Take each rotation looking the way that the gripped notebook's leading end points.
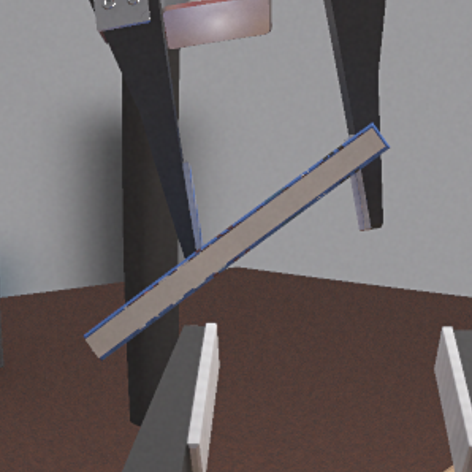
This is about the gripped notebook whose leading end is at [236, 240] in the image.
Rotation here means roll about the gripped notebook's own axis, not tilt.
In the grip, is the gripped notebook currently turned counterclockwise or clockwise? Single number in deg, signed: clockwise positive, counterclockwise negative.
27
